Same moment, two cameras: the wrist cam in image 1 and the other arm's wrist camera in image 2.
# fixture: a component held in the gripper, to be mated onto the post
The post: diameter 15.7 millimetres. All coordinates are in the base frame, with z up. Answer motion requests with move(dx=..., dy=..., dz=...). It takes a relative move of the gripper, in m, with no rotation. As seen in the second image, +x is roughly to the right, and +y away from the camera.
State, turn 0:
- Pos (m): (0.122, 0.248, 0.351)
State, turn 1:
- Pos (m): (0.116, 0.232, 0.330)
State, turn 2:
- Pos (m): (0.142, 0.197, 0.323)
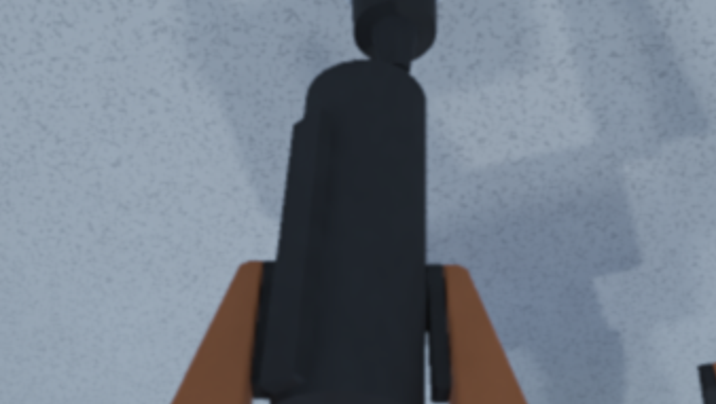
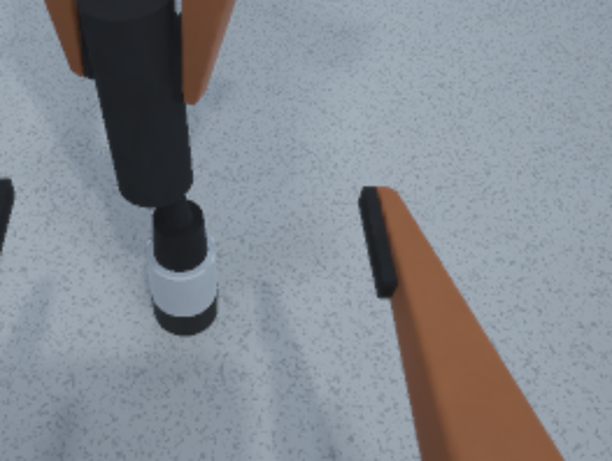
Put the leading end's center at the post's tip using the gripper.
move(dx=0.005, dy=-0.001, dz=-0.005)
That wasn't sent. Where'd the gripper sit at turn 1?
(0.116, 0.232, 0.330)
